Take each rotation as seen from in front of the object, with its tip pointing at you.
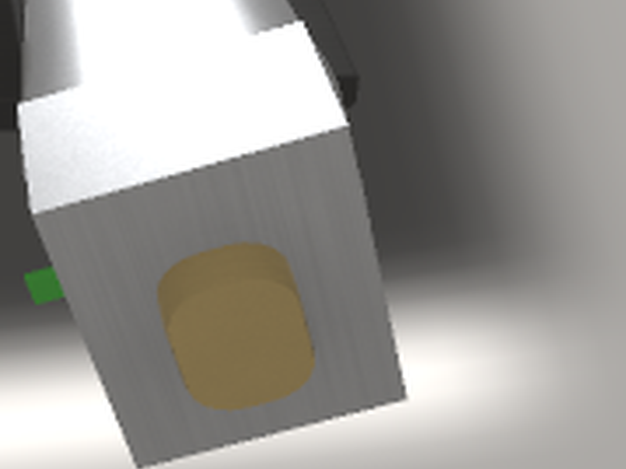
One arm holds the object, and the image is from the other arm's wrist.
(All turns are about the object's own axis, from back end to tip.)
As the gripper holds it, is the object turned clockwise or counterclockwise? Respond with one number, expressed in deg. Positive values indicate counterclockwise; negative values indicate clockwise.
16
